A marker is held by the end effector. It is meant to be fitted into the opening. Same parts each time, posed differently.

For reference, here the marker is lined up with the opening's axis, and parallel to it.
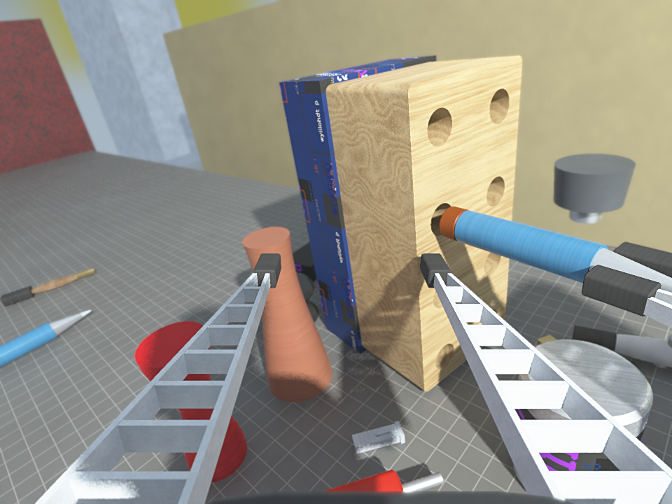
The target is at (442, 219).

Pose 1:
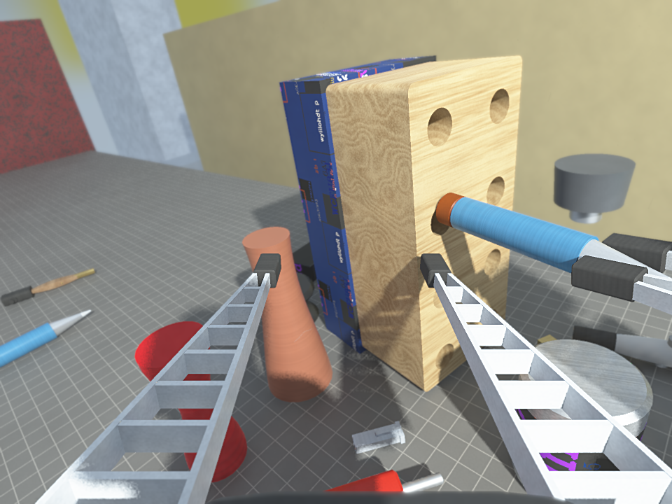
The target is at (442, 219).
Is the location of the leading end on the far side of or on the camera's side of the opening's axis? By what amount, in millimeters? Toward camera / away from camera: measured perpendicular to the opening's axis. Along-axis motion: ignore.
1.0 mm to the camera's side
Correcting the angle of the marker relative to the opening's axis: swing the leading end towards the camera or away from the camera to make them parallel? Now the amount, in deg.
1.4° towards
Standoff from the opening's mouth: 0.5 mm

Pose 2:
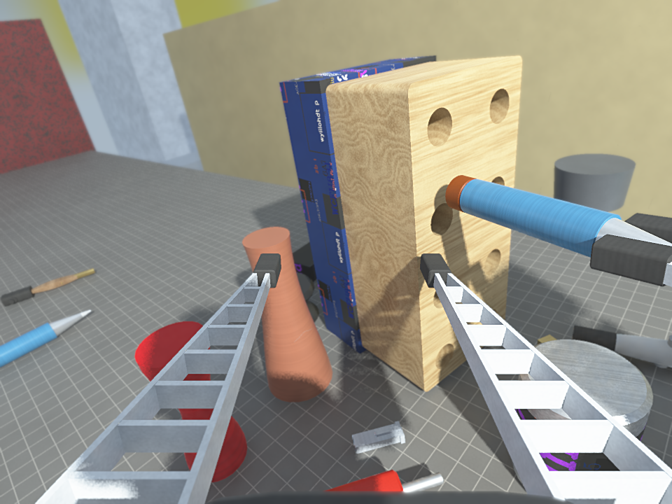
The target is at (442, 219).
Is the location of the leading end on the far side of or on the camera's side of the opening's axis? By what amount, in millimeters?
7.3 mm to the camera's side
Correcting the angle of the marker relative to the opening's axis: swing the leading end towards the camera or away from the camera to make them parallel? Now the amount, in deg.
7.0° towards
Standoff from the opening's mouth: 8.0 mm

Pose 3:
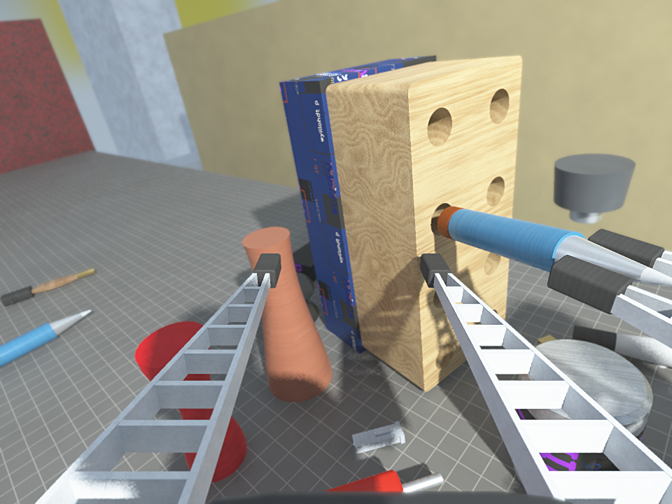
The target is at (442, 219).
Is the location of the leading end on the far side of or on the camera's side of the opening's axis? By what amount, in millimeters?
0.0 mm
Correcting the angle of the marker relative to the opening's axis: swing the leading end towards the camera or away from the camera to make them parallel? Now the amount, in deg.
18.1° towards
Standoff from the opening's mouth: 4.2 mm

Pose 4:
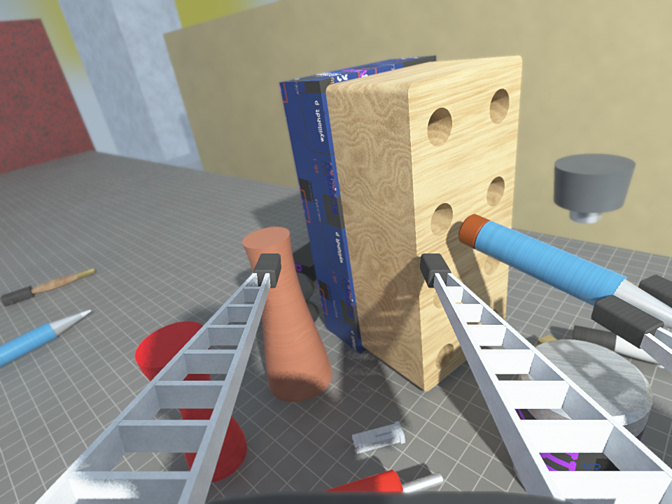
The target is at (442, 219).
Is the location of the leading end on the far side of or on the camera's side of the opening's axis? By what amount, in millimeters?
7.3 mm to the far side
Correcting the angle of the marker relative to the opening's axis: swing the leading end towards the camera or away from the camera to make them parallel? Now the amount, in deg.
8.8° away
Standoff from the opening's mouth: 8.2 mm

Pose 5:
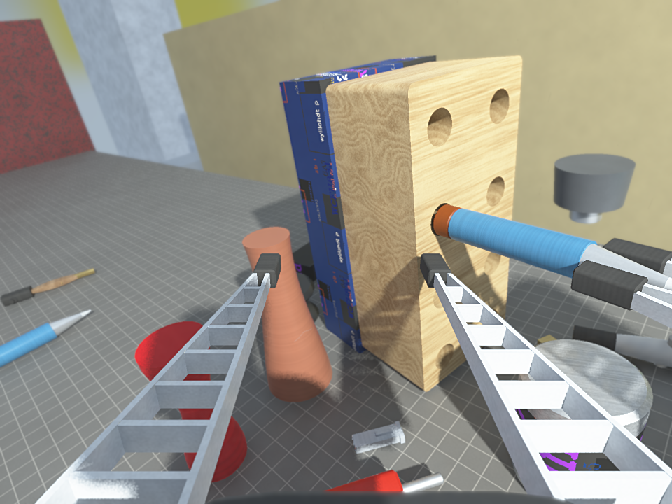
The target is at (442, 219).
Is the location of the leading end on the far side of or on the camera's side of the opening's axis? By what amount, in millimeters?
0.0 mm
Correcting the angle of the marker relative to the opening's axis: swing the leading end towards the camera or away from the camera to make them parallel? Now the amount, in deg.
0.2° towards
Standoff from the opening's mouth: 0.2 mm

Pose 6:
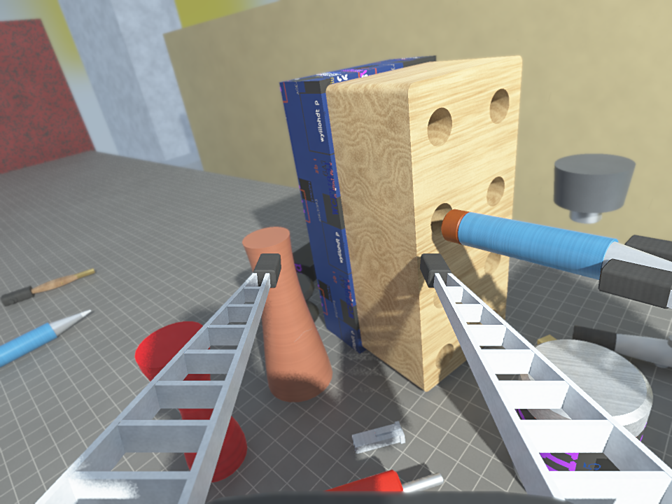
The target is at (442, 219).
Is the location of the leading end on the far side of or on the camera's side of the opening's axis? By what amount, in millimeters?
2.5 mm to the camera's side
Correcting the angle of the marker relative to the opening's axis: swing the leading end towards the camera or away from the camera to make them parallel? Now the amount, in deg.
1.1° away
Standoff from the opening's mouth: 6.5 mm
